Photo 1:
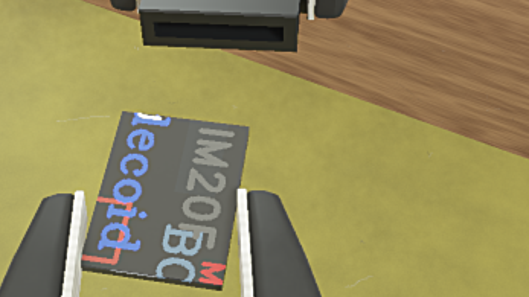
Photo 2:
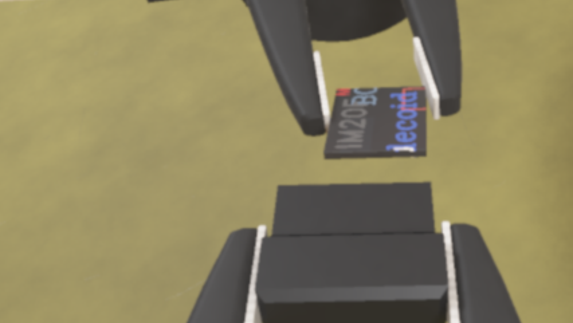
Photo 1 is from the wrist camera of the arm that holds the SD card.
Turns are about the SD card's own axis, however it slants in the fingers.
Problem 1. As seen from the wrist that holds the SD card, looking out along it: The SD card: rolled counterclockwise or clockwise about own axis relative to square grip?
Counterclockwise

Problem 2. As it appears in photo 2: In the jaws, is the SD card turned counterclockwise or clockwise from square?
Clockwise
